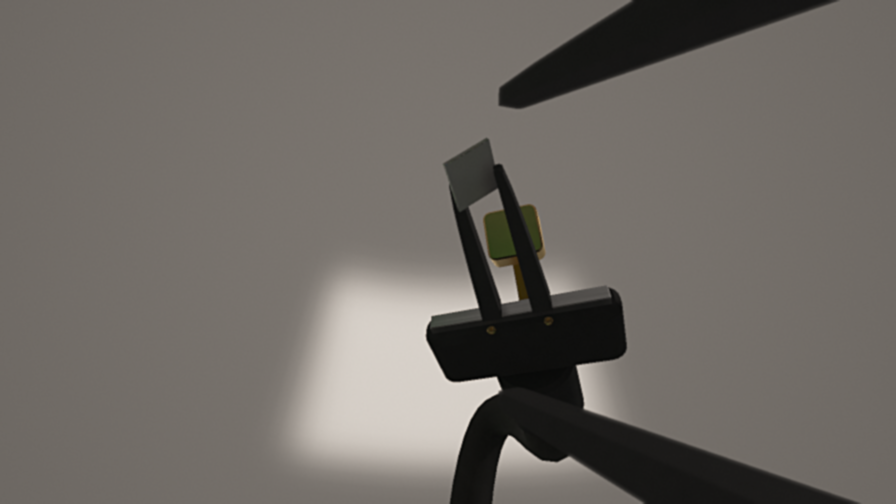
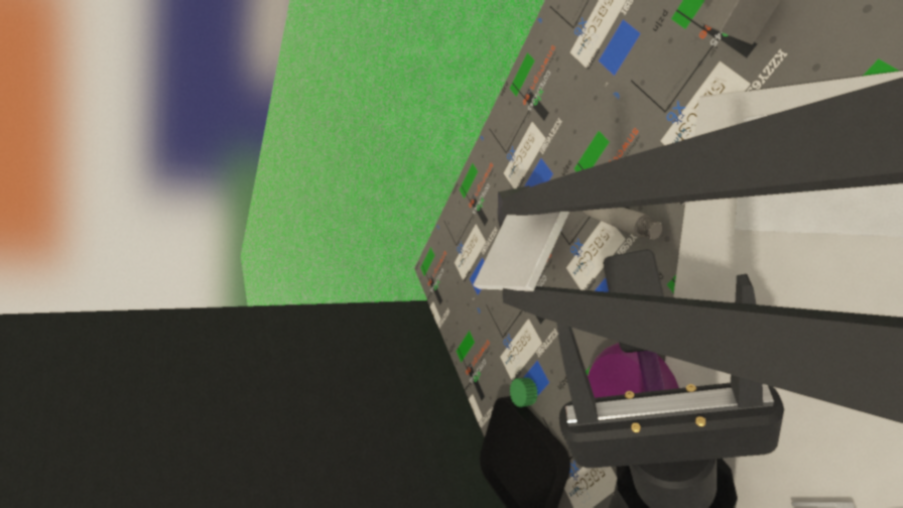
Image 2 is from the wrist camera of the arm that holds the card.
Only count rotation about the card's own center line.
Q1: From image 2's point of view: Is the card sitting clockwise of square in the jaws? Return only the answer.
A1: Yes
